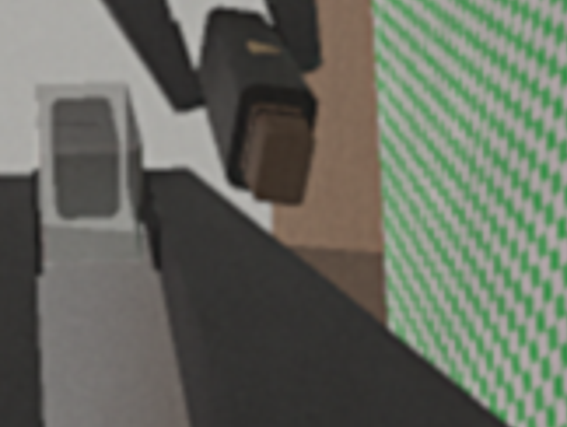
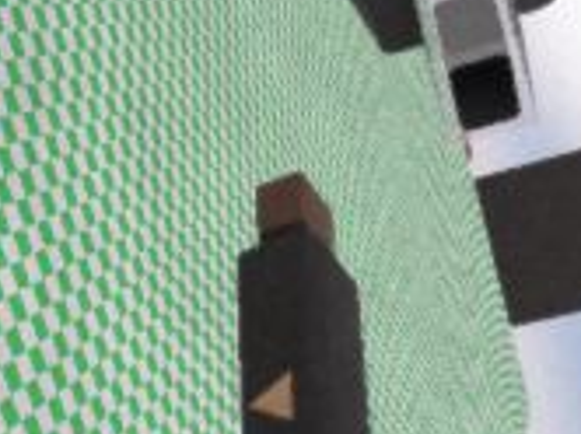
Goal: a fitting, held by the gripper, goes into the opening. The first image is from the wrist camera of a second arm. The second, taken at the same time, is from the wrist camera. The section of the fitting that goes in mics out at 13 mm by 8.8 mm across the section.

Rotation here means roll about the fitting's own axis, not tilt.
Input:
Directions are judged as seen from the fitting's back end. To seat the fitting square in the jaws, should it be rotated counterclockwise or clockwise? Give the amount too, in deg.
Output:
27° clockwise
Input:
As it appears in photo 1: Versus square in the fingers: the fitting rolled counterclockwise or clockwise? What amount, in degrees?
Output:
27° clockwise
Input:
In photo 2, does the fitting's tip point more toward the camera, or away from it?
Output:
Away
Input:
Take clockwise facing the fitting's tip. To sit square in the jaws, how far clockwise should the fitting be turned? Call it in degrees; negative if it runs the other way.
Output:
-27
